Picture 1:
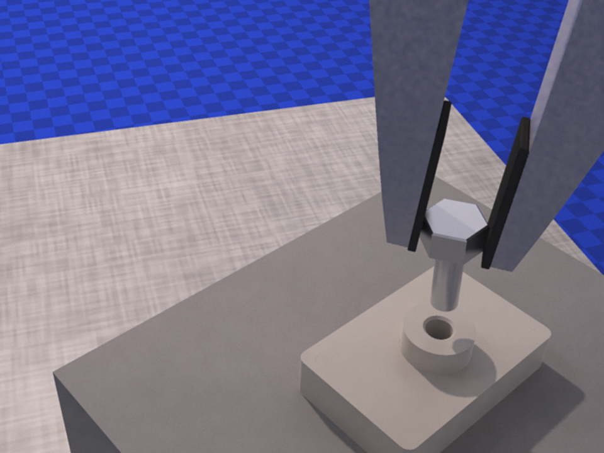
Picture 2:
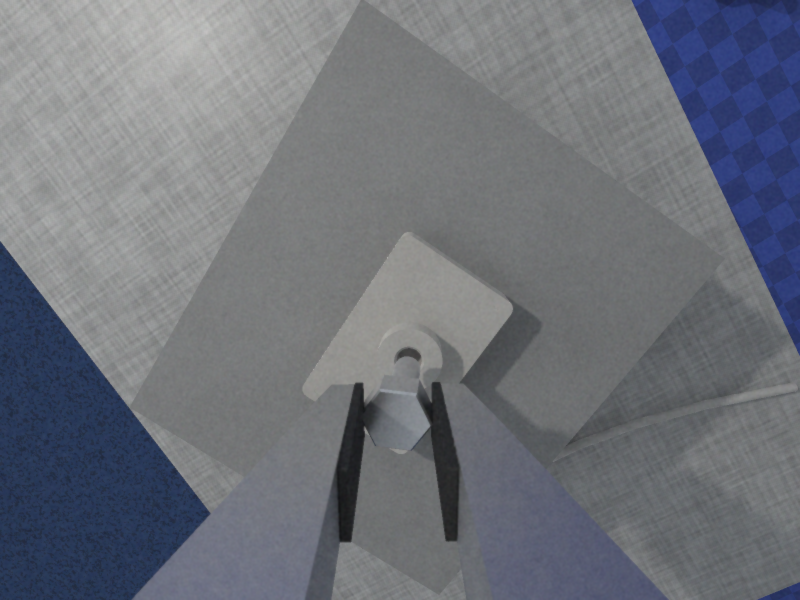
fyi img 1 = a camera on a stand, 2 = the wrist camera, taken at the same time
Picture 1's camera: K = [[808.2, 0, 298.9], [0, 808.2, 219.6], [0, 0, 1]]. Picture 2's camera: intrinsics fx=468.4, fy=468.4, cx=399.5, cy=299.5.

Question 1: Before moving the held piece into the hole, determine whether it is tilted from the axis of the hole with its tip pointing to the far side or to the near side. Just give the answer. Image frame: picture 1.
Far side
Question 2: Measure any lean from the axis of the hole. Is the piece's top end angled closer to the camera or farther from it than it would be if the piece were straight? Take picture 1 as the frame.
It's angled closer to the camera.
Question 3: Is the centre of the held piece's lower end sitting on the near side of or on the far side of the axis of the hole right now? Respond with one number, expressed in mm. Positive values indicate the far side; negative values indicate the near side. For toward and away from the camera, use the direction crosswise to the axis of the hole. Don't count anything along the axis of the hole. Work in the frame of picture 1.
1.1
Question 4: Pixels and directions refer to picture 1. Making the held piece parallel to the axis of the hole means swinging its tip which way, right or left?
Left
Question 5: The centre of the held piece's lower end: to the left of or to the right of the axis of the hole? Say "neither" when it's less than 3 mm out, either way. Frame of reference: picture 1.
neither
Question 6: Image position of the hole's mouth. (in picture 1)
[439, 327]
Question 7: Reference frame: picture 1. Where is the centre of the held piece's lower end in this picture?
[443, 303]
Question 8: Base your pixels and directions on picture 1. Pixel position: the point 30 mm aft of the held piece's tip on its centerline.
[454, 225]
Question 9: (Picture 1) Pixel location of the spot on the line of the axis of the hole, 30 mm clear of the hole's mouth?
[455, 251]
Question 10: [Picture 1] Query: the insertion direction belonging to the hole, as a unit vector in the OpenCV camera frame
[-0.04, 0.78, 0.62]
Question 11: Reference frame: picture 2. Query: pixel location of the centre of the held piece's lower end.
[407, 367]
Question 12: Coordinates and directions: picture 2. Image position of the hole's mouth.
[409, 361]
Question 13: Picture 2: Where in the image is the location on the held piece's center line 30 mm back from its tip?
[396, 416]
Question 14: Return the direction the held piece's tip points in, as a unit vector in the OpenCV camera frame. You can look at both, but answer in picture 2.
[0.11, -0.26, 0.96]
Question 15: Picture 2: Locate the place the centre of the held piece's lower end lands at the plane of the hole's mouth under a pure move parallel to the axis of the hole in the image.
[408, 357]
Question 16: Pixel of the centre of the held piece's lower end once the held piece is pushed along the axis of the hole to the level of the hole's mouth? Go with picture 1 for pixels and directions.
[439, 324]
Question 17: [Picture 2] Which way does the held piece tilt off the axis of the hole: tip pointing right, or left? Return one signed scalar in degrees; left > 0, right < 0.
-2.9
